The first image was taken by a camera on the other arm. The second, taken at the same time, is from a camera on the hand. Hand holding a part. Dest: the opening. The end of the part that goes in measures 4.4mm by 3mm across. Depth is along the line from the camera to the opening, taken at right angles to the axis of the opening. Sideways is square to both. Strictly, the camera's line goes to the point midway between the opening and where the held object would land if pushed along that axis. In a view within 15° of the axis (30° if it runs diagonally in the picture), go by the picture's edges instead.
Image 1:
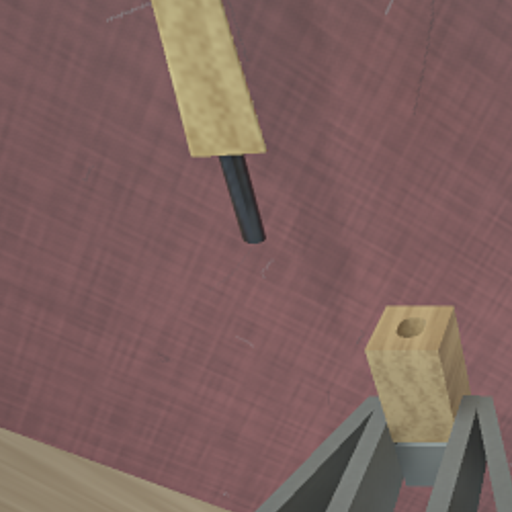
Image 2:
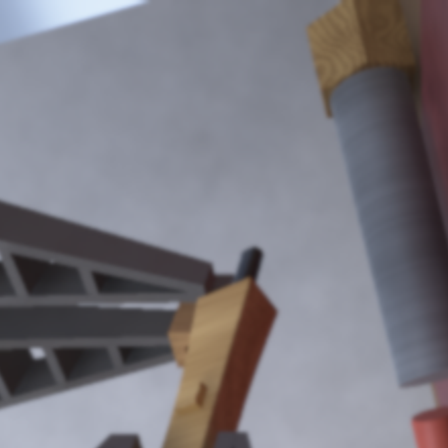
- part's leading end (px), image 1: (254,236)
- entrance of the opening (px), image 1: (411,327)
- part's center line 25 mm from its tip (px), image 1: (198,38)
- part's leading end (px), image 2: (252,254)
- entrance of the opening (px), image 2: (196,350)
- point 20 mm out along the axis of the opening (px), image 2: (176,413)
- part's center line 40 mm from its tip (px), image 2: (204,421)
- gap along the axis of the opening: 4 mm
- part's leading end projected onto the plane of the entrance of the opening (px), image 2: (256,242)
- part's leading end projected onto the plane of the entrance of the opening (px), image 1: (265,265)

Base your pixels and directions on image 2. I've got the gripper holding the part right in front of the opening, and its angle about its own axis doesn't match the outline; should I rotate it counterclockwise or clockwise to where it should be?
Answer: Rotate it 26° clockwise.

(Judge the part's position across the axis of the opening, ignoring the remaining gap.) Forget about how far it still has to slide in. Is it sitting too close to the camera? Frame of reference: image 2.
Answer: Yes

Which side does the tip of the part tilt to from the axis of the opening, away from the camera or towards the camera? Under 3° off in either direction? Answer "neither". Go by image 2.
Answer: towards

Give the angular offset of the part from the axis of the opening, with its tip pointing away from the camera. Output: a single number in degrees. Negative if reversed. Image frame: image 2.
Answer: -8
